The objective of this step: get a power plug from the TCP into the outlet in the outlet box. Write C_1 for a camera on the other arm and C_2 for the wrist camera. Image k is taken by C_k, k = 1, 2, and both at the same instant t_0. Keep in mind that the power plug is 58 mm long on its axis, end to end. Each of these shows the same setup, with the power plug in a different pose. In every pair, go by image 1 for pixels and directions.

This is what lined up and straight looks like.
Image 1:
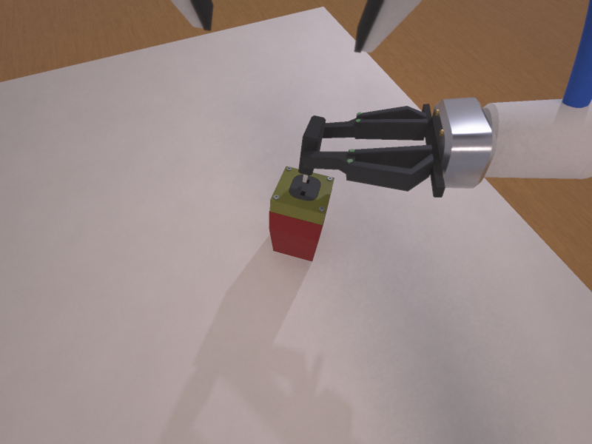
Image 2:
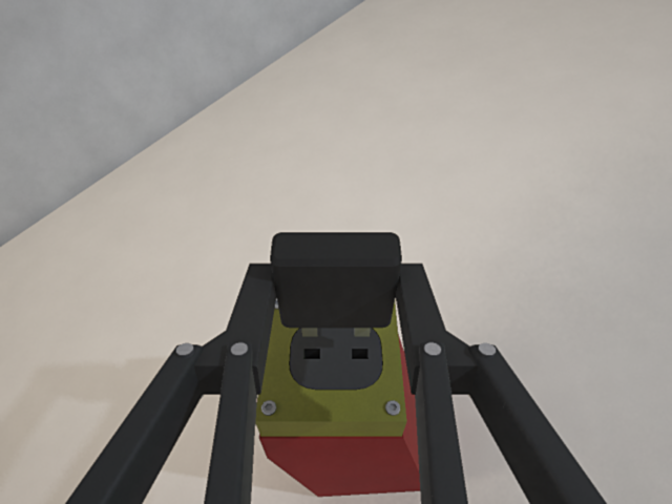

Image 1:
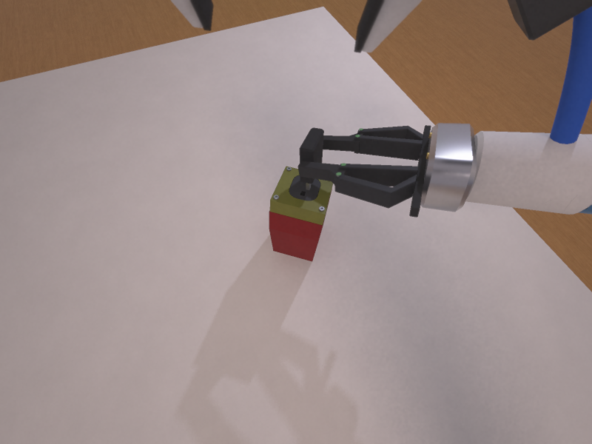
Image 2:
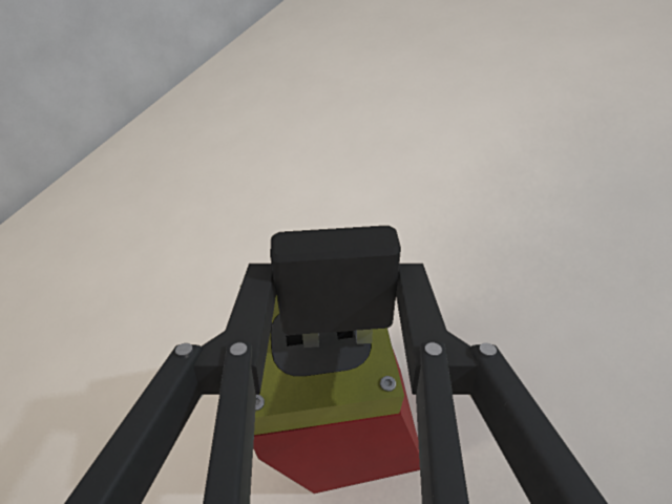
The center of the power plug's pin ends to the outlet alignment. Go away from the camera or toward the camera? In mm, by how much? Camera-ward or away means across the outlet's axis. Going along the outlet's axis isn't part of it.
toward, 6.1 mm
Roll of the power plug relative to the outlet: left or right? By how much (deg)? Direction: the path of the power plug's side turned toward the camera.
left, 4°
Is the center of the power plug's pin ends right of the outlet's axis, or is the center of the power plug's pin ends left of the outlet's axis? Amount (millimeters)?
right, 6.1 mm
